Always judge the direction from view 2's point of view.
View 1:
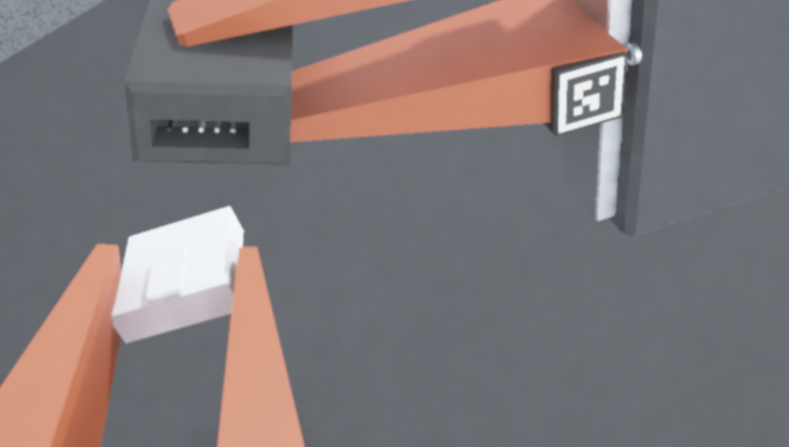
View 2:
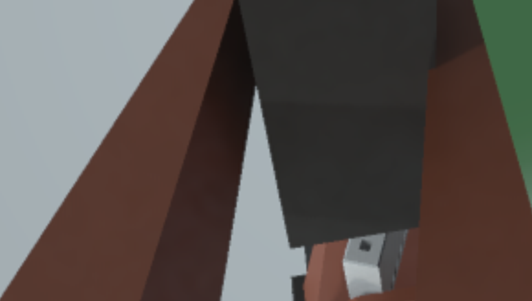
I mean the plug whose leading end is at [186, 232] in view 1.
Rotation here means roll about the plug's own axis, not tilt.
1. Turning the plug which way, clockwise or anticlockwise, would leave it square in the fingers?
Anticlockwise
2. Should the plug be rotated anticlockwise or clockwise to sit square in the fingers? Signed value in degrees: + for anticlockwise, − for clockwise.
22
